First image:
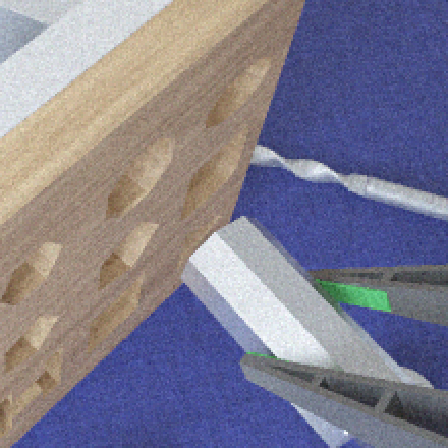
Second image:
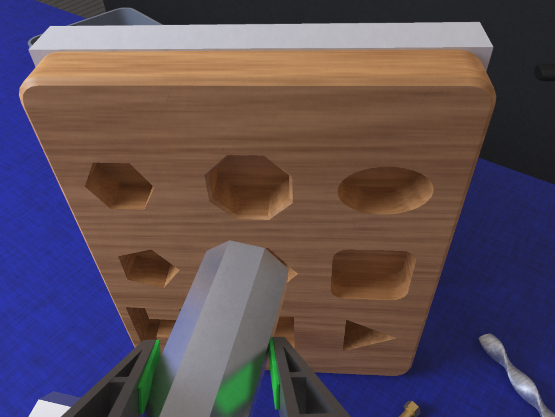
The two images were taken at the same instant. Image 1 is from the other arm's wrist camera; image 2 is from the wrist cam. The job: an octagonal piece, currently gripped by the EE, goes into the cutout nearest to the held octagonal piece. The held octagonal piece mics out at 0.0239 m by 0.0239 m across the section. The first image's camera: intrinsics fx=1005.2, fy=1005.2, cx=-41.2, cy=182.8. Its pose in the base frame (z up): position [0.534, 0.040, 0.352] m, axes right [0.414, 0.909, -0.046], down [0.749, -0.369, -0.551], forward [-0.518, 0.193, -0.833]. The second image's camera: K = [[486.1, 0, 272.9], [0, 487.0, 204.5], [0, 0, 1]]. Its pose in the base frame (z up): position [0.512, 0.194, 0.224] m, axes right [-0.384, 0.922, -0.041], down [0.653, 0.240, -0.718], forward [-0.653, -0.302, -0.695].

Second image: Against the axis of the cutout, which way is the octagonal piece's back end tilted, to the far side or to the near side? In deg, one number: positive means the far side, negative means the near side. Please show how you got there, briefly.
Tip at (247, 270)
30 mm back along its center line: (213, 367)
If it were straight, that would be at (233, 368)
The difference has a component of 2.9 px to the far side
At about 1.95 px/mm, that's 2.9 / 1.95 = 1.5 mm
Its back end leans asin(1.5 / 30) = 3° that way, so its tip points to the near side
Answer: 3

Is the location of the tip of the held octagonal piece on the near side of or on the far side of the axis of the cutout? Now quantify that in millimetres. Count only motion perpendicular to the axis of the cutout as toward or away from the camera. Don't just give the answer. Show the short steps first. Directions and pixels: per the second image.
The second image: tip at (247, 270), cutout at (249, 189)
The first image: tip at (218, 248), cutout at (140, 178)
Let g be the gap along the axis, d the offset away from the second image's camera, and s the offset to the right in the second image
s ≈ 2.9 mm
In the second image it looks 23.0 mm out along the axis: 0.68 g + 0.73 d - 0.01 s = 23.0
In the first image it looks 27.7 mm out along the axis: 0.95 g + 0.23 d + 0.2 s = 27.7
Solving: g = 27.0 mm, d = 6.4 mm
Answer: Far side, 6.4 mm

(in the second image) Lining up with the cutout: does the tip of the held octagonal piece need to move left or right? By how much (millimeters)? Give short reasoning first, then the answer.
Tip at (247, 270), cutout at (249, 189)
Gap along the axis ≈ 26.9 mm
Pushed straight in, it lands at (256, 205)
Its miss has a component of 9.0 px right
Scale that way ≈ 3.11 px/mm
Offset = 9.0 / 3.11 = 2.9 mm
Answer: Left, 2.9 mm

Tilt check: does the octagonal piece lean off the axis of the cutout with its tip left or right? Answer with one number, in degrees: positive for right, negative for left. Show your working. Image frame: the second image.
Tip at (247, 270)
30 mm back along its center line: (213, 367)
If it were straight, that would be at (233, 368)
The difference has a component of 20.0 px left
At about 4.11 px/mm, that's 20.0 / 4.11 = 4.9 mm
Its back end leans asin(4.9 / 30) = 9° that way, so its tip points right
Answer: 9
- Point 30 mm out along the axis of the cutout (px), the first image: (227, 246)
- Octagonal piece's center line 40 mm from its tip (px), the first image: (325, 363)
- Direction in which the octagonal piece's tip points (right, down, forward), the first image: [-0.55, -0.69, 0.47]
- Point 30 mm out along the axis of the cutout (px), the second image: (237, 263)
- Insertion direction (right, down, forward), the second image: [0.07, -0.70, 0.71]
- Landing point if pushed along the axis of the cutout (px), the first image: (142, 188)

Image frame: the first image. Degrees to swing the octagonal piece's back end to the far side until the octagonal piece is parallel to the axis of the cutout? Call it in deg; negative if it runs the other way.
4

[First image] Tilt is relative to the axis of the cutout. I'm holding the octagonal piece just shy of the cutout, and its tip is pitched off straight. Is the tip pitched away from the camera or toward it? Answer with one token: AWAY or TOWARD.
AWAY

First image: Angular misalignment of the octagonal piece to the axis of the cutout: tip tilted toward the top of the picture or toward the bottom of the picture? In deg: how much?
Up, 9°

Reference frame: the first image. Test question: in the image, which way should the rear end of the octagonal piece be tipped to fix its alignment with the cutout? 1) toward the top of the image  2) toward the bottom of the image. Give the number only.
1
